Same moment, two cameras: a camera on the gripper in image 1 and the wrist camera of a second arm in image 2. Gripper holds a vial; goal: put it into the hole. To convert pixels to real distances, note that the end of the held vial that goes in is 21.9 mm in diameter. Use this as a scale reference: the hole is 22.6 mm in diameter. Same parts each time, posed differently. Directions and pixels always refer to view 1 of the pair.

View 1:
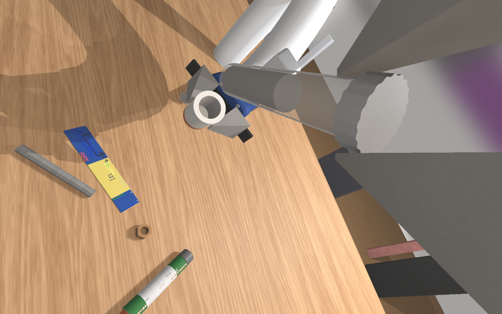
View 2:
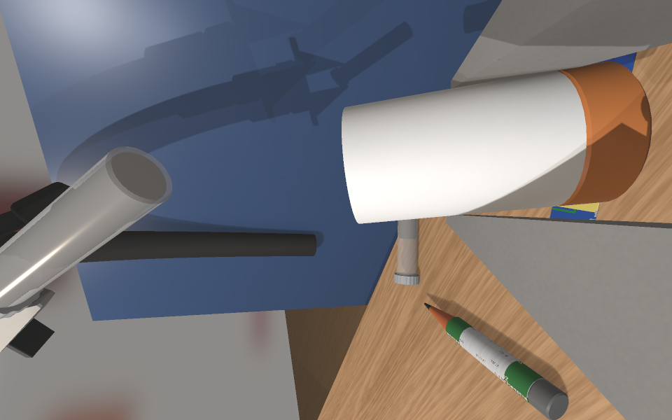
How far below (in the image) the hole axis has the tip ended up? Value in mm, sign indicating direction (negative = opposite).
-5.7
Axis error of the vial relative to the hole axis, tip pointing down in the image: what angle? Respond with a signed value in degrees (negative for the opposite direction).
-21.5
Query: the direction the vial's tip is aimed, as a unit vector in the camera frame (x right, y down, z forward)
[-0.52, -0.38, 0.76]

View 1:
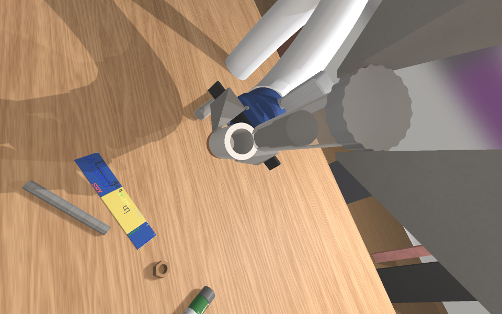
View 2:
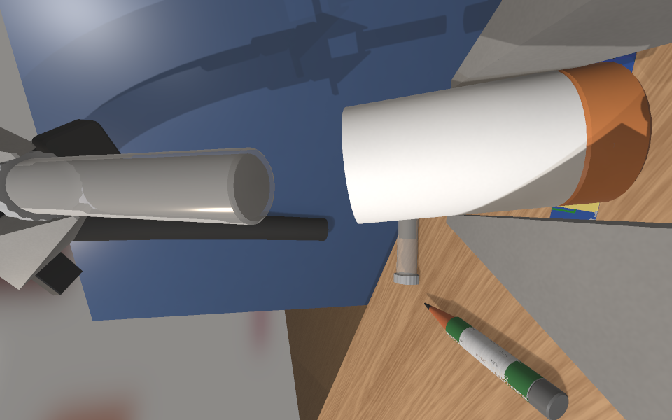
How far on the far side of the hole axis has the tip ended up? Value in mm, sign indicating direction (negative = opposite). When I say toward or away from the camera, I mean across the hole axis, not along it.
7.1
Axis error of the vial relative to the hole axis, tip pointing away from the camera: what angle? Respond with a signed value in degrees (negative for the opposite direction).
9.7
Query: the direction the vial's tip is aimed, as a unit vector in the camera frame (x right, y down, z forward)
[-0.28, 0.00, 0.96]

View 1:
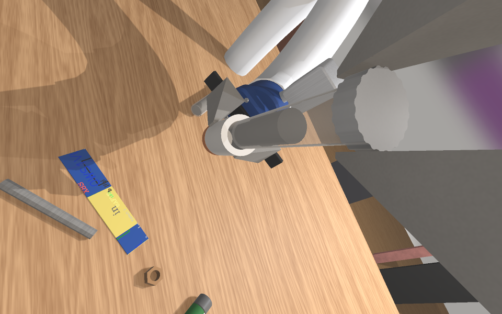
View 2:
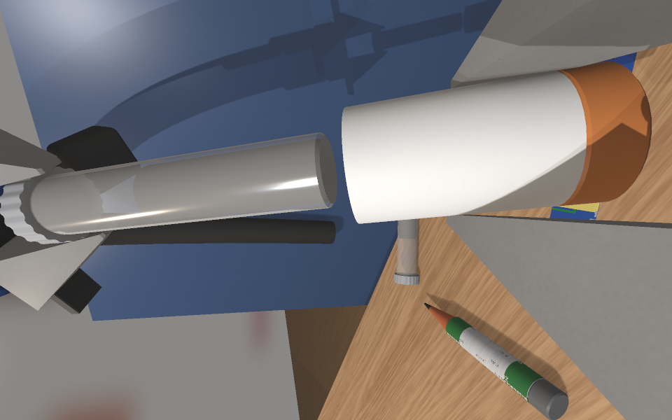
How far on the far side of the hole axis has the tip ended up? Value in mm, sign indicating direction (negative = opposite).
0.0
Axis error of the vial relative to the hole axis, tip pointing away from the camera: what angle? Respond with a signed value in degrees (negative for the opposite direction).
0.0
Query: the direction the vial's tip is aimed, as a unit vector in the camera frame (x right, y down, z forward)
[-0.44, -0.02, 0.90]

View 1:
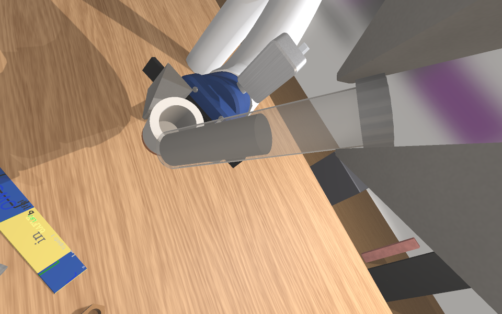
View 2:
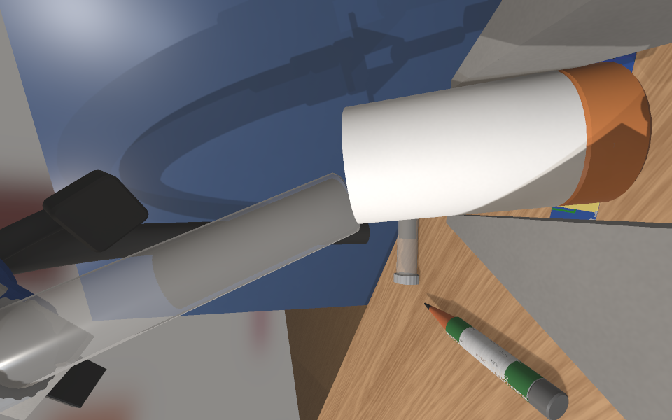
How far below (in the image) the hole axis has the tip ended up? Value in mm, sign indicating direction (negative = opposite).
17.6
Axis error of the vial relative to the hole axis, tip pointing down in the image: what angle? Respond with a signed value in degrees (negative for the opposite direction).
4.2
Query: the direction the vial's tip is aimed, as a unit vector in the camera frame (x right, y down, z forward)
[-0.88, 0.11, 0.47]
